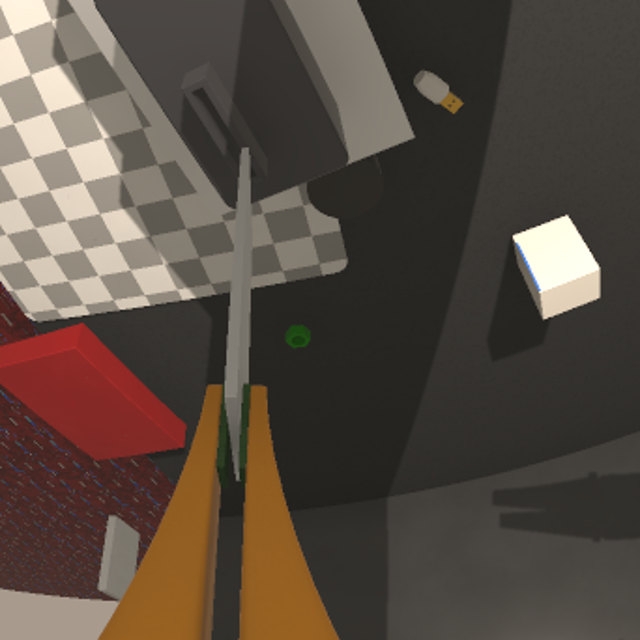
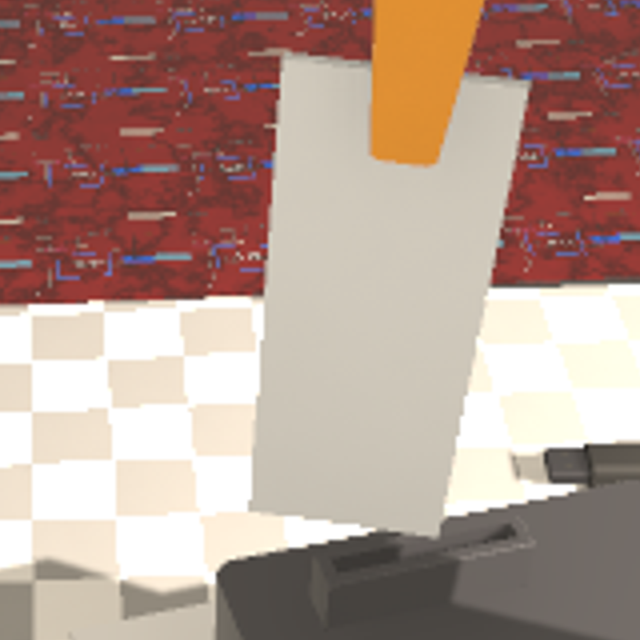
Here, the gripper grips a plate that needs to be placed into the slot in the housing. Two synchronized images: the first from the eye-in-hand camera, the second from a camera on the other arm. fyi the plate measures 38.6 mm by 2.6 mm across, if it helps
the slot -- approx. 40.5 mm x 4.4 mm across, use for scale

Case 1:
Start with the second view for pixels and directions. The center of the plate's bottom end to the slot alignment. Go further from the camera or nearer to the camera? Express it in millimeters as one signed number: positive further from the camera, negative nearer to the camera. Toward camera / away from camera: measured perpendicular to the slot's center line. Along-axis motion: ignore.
7.7
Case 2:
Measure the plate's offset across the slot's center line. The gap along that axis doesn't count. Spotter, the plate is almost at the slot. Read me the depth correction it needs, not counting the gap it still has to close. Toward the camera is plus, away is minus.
-7.7 mm
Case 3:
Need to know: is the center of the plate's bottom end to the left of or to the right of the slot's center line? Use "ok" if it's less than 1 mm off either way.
Left
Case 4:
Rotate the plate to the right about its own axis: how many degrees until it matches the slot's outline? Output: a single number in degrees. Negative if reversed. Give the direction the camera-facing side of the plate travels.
26
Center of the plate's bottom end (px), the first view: [247, 194]
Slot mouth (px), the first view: [225, 135]
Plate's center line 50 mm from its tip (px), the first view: [242, 295]
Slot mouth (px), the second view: [425, 547]
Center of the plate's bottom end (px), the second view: [343, 520]
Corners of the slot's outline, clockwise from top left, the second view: [330, 558], [510, 522], [518, 536], [337, 573]
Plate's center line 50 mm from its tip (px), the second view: [370, 320]
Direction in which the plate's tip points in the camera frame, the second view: [-0.03, 0.65, 0.76]
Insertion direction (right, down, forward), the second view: [-0.01, 0.65, 0.76]
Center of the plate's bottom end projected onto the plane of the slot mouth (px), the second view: [338, 562]
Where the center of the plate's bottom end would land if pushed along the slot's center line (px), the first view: [248, 175]
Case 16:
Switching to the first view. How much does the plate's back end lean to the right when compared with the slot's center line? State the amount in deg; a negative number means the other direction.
0
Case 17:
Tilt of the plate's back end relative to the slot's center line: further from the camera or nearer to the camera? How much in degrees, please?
Nearer, 1 degree
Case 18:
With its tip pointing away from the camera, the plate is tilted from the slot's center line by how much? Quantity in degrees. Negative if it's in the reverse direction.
1
